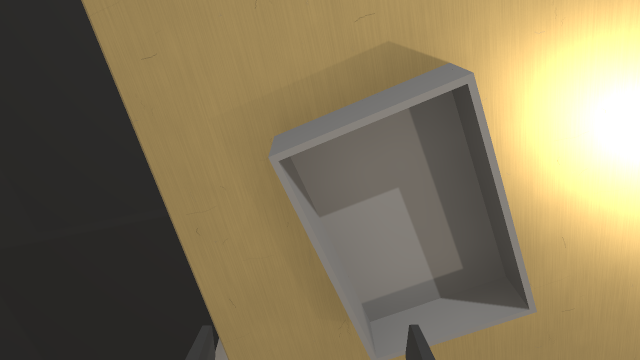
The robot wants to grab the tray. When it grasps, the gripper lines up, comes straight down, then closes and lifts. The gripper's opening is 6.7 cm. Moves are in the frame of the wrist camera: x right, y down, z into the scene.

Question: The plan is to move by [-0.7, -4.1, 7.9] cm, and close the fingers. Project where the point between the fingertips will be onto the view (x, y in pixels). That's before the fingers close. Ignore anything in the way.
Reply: [300, 206]

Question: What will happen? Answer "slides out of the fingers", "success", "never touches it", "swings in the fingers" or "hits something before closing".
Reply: never touches it

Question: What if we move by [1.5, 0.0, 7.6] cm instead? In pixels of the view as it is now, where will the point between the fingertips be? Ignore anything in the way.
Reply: [342, 283]

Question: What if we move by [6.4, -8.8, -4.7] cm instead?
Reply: [585, 37]

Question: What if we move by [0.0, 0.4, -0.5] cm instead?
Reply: [310, 358]

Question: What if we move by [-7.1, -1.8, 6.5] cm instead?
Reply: [173, 253]

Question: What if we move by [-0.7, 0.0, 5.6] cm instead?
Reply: [299, 294]

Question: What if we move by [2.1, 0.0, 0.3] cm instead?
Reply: [371, 336]

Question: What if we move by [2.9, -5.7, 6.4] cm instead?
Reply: [371, 176]
